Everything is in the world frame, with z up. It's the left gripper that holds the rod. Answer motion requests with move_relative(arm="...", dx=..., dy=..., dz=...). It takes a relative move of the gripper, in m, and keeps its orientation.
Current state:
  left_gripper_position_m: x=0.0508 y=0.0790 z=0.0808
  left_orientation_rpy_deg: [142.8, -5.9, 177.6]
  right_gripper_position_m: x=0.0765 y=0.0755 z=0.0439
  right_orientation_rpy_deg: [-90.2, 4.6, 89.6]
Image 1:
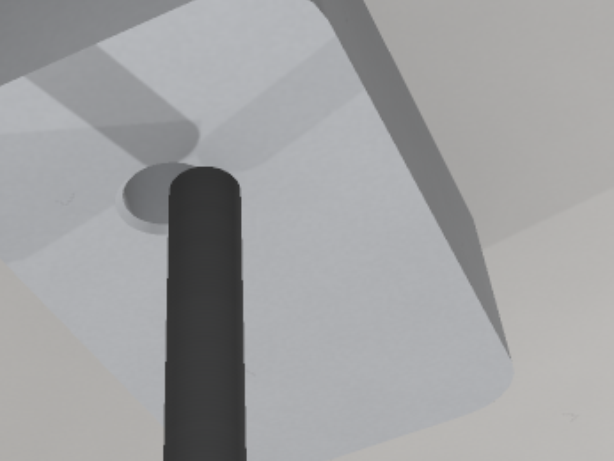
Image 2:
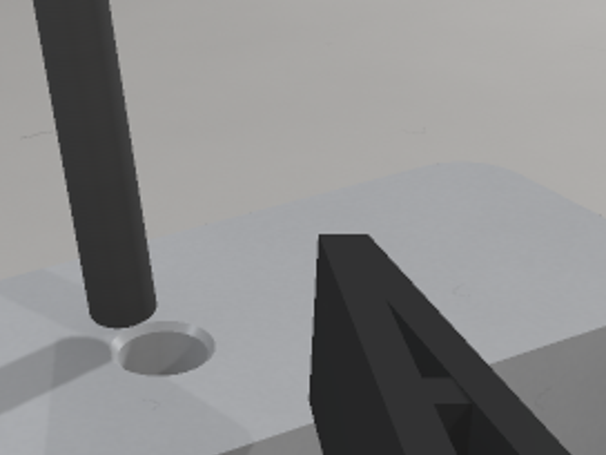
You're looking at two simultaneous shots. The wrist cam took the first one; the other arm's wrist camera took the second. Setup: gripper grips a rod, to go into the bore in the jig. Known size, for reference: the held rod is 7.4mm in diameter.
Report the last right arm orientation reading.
[-90.2, 4.6, 89.6]

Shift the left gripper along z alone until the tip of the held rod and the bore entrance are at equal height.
move_relative(arm="left", dx=0.0000, dy=0.0000, dz=-0.0030)
